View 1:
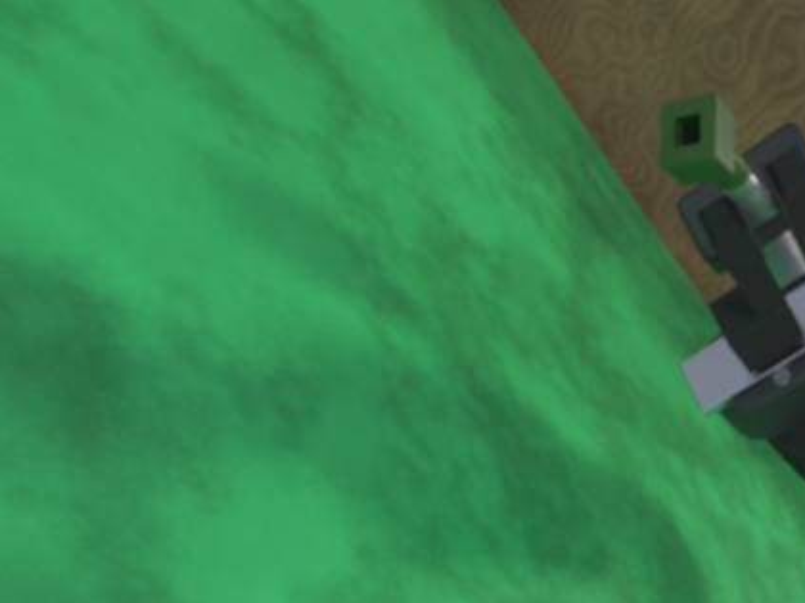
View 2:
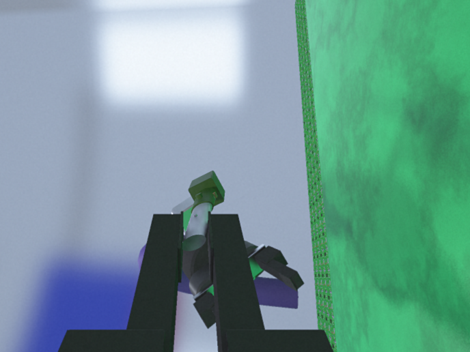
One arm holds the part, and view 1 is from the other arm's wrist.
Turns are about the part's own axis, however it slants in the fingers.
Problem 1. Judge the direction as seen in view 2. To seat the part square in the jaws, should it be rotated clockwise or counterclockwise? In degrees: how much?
29° clockwise
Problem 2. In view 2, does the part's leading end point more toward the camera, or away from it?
Away
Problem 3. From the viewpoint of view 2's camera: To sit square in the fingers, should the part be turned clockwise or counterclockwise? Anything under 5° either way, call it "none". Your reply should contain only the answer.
Clockwise
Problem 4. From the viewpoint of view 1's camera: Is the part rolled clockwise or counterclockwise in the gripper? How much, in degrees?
29° clockwise
